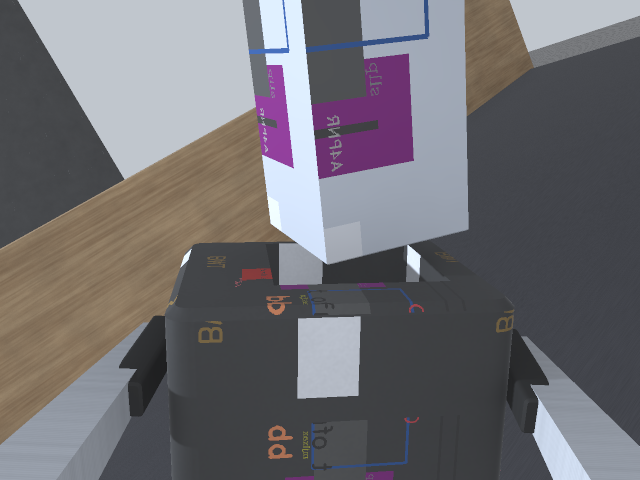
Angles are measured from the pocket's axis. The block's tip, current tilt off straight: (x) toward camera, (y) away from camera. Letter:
y

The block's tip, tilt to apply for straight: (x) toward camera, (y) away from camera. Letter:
x

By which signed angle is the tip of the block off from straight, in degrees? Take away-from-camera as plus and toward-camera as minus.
+6°

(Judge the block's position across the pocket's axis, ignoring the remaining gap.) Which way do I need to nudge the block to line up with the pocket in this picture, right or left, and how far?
Left, 3 mm

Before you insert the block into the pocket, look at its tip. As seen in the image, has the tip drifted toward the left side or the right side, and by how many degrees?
The right side, 6 degrees

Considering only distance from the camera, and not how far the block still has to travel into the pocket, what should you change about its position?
Move it closer to the camera

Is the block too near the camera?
No
